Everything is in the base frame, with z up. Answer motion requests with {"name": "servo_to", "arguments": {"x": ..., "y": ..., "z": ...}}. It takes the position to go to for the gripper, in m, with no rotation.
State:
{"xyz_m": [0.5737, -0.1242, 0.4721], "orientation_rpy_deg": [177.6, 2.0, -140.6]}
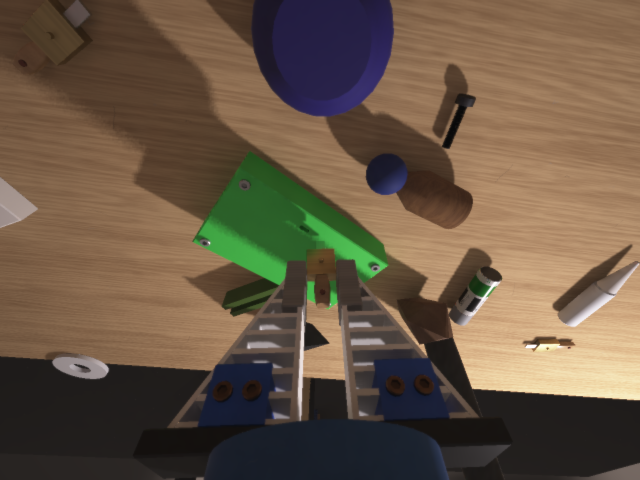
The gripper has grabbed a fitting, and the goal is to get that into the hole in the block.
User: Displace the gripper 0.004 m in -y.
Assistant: {"name": "servo_to", "arguments": {"x": 0.5737, "y": -0.1282, "z": 0.4721}}

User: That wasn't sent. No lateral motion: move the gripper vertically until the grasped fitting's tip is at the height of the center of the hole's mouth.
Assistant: {"name": "servo_to", "arguments": {"x": 0.5737, "y": -0.1242, "z": 0.4698}}
